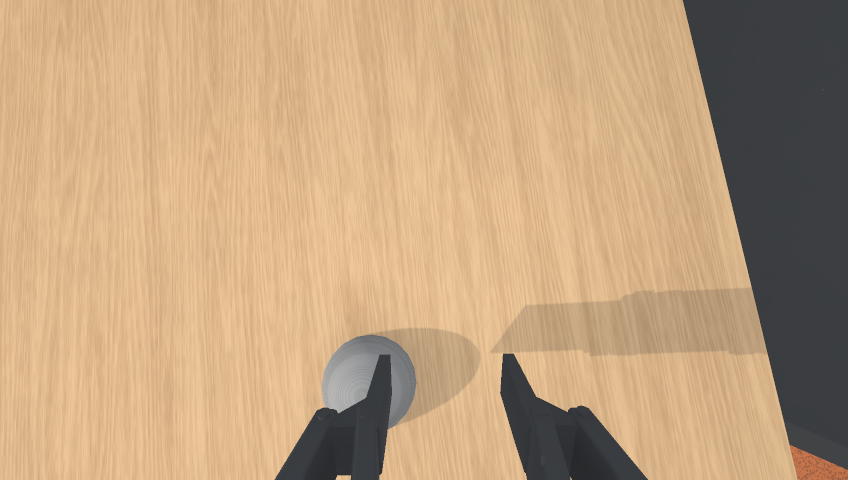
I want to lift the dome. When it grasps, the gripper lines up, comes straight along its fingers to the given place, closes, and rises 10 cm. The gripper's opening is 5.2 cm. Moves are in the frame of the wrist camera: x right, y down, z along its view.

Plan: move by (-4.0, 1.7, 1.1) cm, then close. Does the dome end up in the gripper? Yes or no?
No
